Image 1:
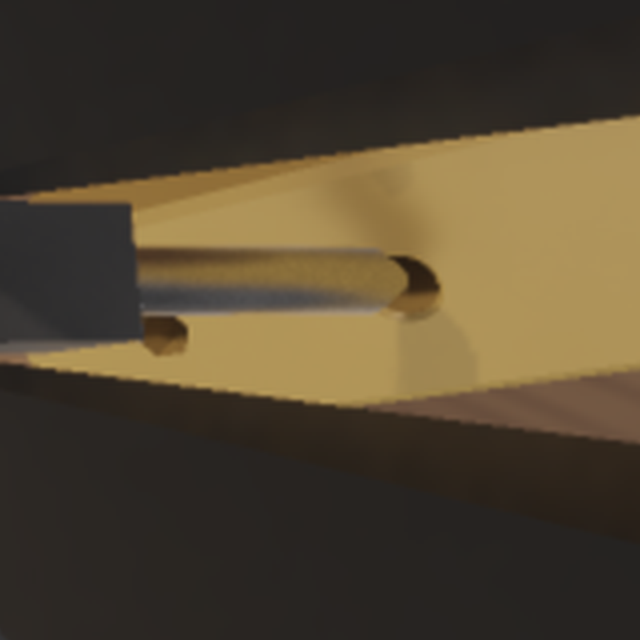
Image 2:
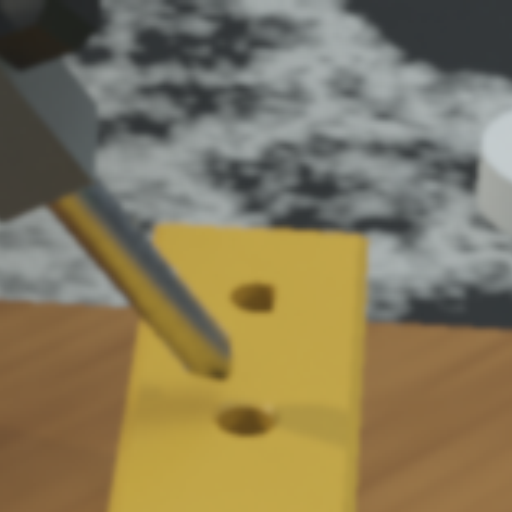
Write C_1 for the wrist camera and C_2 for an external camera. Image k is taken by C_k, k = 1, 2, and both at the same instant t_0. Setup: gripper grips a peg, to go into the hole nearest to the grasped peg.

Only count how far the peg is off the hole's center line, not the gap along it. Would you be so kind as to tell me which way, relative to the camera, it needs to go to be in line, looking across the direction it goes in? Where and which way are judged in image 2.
Toward the camera

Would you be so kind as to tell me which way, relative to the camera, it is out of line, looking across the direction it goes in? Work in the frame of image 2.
Away from the camera

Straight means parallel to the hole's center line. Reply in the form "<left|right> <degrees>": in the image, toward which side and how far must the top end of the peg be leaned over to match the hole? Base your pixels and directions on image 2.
right 31.5

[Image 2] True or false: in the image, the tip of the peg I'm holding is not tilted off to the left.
True

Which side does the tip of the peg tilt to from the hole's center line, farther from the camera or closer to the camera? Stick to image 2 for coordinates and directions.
farther
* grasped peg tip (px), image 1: x=397, y=280
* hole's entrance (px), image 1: x=399, y=287
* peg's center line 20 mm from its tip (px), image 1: x=196, y=280
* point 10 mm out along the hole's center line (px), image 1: x=355, y=349
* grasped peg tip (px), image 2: x=224, y=373
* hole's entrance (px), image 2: x=245, y=417
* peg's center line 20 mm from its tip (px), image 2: x=110, y=237
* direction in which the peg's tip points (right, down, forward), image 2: [0.48, 0.50, 0.72]
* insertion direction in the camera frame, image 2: [-0.05, 0.76, 0.65]
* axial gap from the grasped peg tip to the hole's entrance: 3.5 mm
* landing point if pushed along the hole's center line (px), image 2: x=223, y=405
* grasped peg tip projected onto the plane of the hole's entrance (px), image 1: x=412, y=259
